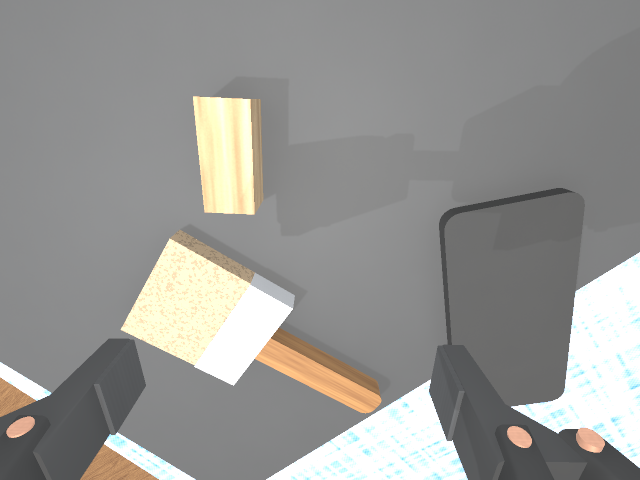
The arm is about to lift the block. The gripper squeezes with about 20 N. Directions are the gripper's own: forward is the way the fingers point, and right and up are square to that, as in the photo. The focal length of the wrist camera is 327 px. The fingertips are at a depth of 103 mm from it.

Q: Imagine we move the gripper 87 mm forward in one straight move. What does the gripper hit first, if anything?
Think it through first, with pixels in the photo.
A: Path of the gripper's tip: [286, 365] to [302, 249]
Height above the table: 79 mm to -8 mm
After 68 mm, a finger hits the paintbrush at [208, 259].
Answer: The paintbrush

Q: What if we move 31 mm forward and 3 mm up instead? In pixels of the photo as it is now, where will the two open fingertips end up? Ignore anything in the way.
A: [178, 299] and [410, 304]

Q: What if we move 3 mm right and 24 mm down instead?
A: [163, 417] and [430, 422]

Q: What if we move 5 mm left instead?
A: [126, 362] and [417, 368]
